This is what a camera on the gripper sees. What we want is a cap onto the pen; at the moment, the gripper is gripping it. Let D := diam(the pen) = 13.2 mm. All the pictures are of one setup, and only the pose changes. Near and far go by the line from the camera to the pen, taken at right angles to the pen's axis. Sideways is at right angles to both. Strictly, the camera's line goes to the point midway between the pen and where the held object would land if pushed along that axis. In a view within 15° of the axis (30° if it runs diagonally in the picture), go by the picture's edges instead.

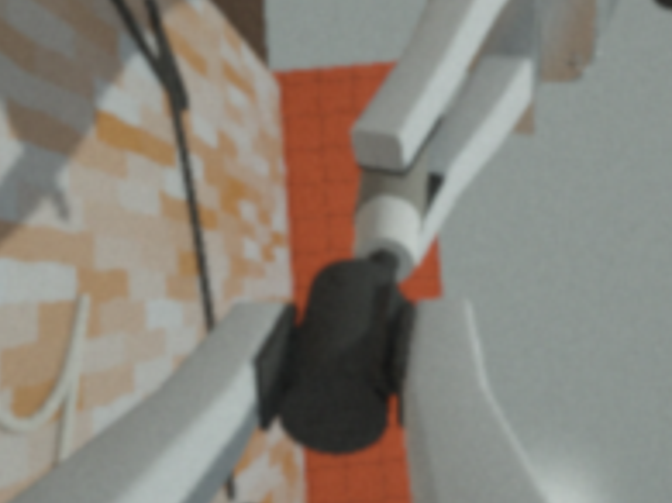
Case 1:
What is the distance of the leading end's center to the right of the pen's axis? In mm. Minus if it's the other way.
-4
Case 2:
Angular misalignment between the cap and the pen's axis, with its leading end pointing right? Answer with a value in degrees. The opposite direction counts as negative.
1
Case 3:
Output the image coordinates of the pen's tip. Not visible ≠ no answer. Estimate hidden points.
(379,291)

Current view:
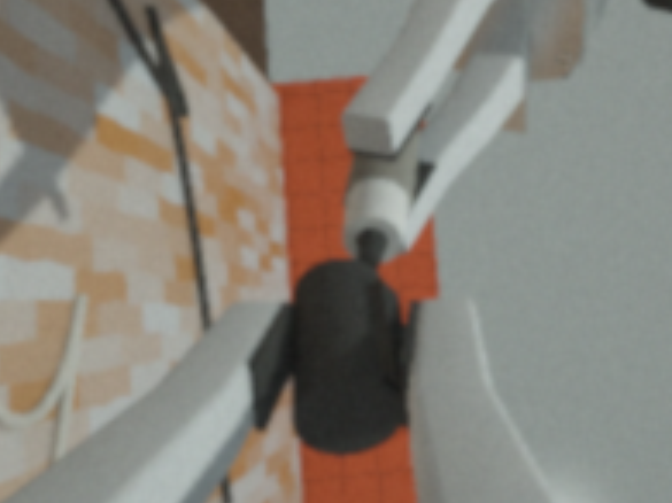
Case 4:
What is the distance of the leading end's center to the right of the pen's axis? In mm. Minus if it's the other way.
-4
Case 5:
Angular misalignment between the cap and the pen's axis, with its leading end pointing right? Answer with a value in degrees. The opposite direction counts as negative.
-10
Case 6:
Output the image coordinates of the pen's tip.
(368,267)

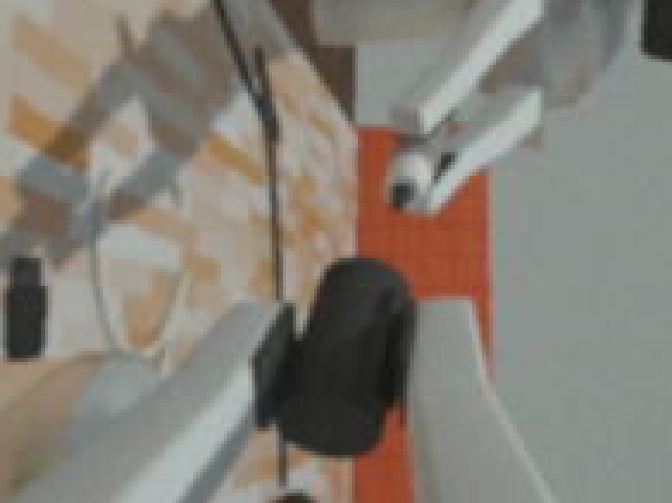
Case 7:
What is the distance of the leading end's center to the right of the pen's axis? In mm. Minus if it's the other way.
0
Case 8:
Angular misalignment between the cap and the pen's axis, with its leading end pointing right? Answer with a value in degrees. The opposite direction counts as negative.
-4
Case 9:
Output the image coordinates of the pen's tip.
(397,206)

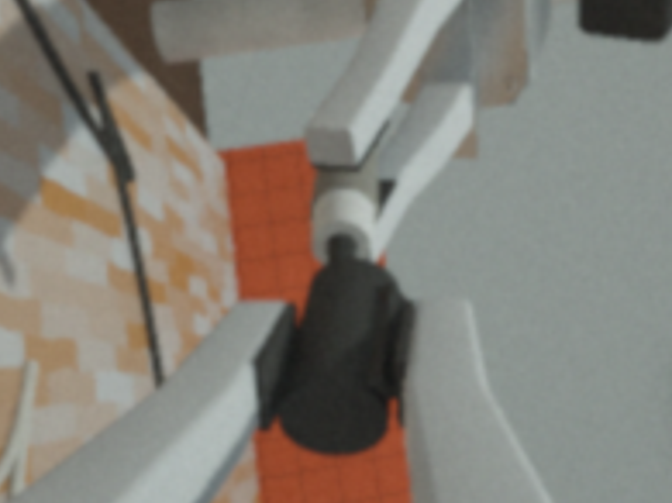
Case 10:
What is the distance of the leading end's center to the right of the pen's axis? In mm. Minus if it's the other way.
3
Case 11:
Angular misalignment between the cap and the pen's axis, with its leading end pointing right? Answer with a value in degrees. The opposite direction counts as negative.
5
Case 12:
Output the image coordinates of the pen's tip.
(339,269)

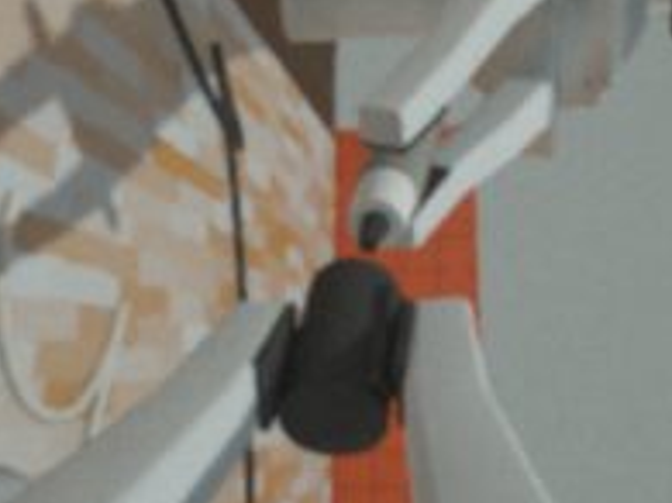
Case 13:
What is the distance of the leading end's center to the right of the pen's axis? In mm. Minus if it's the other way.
1
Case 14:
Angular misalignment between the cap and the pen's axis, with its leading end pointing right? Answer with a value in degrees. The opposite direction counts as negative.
-7
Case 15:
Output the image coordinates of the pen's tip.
(367,245)
